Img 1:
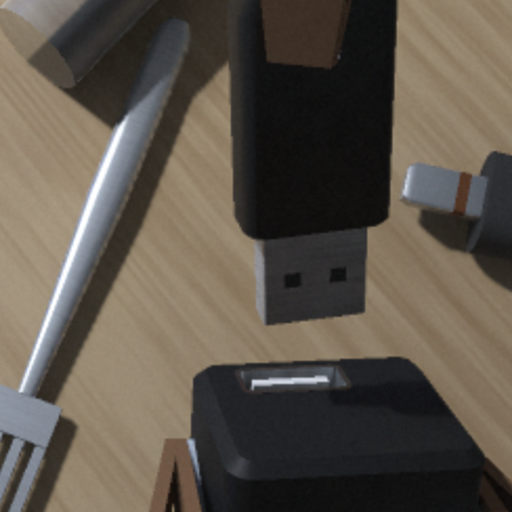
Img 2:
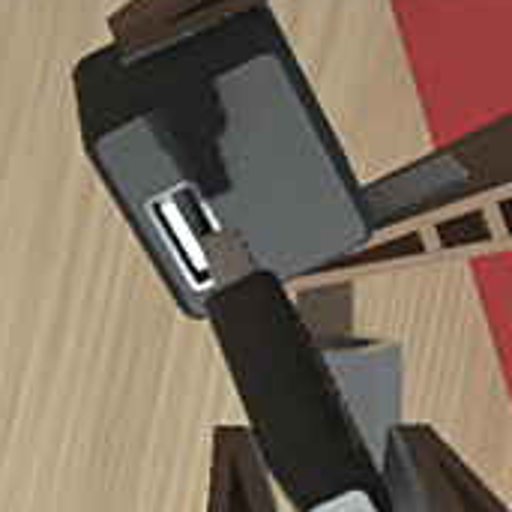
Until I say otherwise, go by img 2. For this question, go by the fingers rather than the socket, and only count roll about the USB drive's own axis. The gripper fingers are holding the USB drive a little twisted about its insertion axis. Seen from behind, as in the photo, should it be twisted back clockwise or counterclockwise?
Clockwise
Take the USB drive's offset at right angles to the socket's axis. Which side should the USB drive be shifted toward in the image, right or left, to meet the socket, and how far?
Left, 3.7 mm
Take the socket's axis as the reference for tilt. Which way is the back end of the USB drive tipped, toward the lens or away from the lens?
Away from the lens
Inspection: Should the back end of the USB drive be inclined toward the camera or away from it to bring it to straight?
The back end should be inclined 5° toward the camera.
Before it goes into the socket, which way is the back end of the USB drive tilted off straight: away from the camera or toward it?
The back end is tilted 5° away from the camera.
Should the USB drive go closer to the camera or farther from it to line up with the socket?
Farther
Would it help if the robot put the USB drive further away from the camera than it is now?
Yes
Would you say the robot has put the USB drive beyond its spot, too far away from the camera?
No
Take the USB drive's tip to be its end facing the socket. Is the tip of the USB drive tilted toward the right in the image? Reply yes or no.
no
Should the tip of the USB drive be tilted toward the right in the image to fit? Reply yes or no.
yes
